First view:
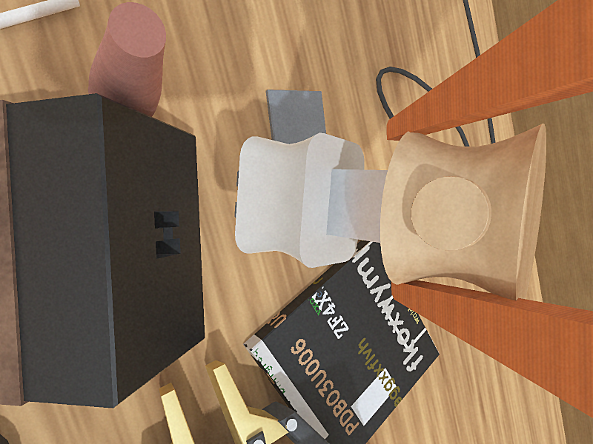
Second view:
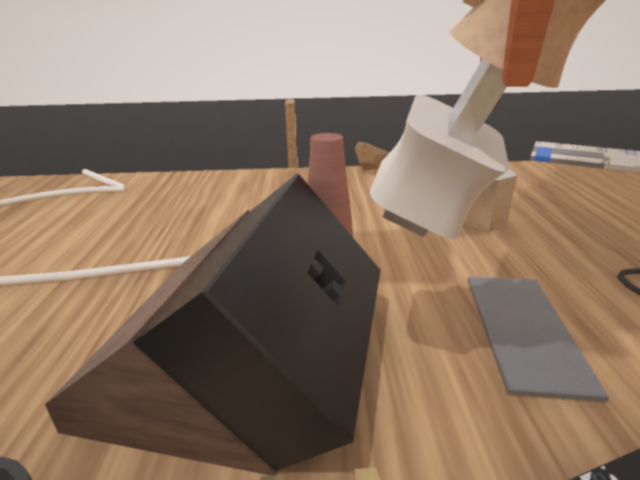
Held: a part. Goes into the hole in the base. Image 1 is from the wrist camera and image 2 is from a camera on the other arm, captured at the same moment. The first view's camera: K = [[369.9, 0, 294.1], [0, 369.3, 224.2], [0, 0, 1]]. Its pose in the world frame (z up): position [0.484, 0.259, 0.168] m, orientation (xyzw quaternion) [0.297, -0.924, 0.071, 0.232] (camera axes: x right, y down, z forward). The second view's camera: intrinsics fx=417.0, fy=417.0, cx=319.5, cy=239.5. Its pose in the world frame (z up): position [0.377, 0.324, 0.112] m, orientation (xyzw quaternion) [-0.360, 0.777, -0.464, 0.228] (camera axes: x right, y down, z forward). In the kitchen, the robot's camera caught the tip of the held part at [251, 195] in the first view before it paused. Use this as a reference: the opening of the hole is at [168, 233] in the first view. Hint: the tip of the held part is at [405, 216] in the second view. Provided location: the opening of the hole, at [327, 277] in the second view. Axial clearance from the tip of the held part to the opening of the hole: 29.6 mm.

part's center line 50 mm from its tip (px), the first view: [401, 208]
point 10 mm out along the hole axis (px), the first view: [195, 232]
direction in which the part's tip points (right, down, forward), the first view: [-0.78, -0.11, 0.62]
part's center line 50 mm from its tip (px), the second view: [499, 63]
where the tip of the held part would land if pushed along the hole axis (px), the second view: [335, 261]
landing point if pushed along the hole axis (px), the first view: [167, 199]
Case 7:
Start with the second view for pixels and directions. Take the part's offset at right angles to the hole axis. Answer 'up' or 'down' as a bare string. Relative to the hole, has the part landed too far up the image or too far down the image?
up
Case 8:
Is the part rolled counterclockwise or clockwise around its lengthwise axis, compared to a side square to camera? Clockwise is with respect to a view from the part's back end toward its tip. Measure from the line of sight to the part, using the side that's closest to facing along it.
counterclockwise
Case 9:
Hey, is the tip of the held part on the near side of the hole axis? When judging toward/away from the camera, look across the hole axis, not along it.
no
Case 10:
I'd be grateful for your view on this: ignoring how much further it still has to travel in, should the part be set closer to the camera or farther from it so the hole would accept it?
closer
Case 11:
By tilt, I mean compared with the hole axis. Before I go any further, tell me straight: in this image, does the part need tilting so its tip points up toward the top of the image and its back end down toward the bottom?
Yes
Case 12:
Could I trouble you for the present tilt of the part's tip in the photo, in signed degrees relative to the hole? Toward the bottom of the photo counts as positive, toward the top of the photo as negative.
+22.4°
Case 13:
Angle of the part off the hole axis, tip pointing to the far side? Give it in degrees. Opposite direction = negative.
+16.8
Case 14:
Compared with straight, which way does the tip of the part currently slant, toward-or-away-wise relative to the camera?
Away from the camera
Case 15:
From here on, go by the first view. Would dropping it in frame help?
Yes
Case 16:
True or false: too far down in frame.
False
